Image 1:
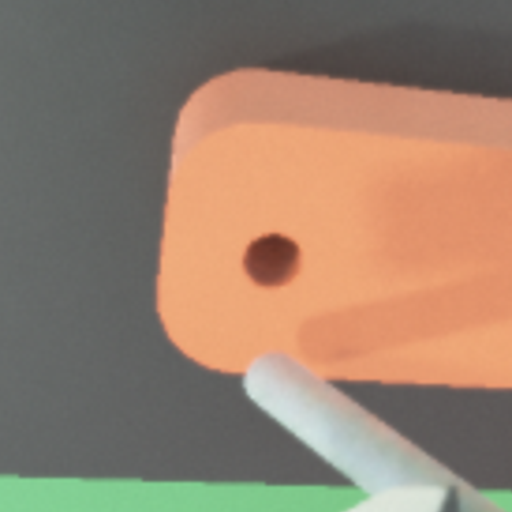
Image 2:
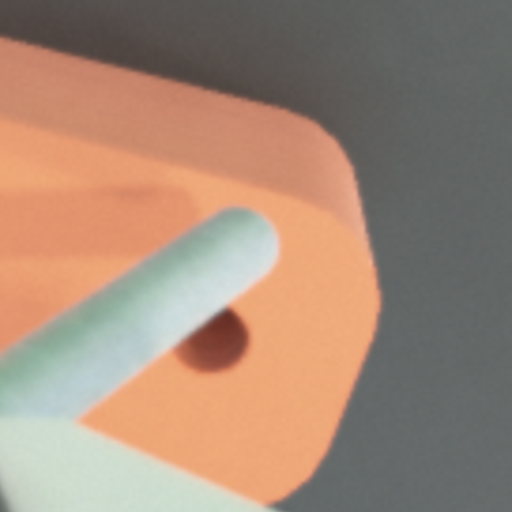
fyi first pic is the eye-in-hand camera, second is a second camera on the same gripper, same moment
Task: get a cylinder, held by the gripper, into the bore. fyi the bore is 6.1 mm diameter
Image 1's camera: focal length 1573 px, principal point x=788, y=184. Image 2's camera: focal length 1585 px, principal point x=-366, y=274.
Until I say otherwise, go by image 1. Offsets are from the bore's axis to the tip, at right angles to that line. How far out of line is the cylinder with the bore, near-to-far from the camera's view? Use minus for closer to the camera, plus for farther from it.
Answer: +10.4 mm

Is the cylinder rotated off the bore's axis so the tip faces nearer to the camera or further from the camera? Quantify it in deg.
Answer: further, 1 degree

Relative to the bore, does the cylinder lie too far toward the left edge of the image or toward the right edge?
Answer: It lies too far toward the left edge.

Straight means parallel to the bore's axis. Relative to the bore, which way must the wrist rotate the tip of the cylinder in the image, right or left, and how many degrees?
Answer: Right, 20 degrees

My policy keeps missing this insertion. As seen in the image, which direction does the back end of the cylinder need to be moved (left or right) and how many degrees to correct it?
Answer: Left, 20 degrees

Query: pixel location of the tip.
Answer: x=272, y=378

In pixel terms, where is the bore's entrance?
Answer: x=273, y=261

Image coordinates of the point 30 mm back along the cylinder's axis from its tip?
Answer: x=400, y=476

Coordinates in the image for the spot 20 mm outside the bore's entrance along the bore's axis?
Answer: x=279, y=326

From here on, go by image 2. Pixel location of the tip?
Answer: x=239, y=243

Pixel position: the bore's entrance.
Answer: x=207, y=339

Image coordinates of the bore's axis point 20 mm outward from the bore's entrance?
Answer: x=201, y=444

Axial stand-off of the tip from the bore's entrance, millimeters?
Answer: 7.0 mm

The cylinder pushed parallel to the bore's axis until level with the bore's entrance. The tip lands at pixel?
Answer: x=239, y=215

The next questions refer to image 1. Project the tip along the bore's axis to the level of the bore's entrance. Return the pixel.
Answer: x=270, y=353
